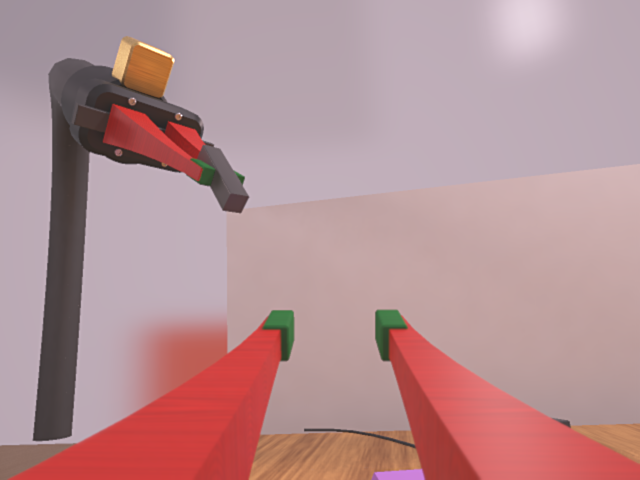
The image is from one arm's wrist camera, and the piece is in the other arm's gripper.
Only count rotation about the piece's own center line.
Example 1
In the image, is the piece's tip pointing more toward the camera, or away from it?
toward
